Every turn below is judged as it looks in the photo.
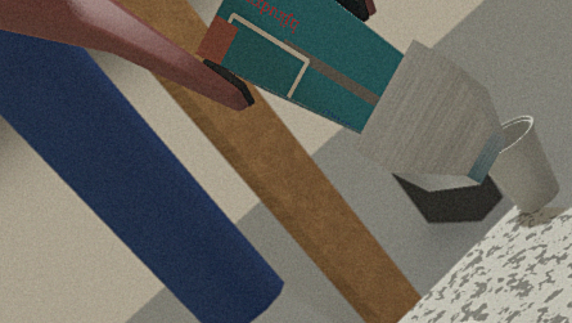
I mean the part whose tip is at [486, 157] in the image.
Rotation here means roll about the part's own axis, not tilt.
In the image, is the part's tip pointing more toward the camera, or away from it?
Toward
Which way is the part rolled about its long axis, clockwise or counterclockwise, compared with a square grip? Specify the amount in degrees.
29 degrees counterclockwise
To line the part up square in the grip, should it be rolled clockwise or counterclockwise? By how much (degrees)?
29 degrees clockwise
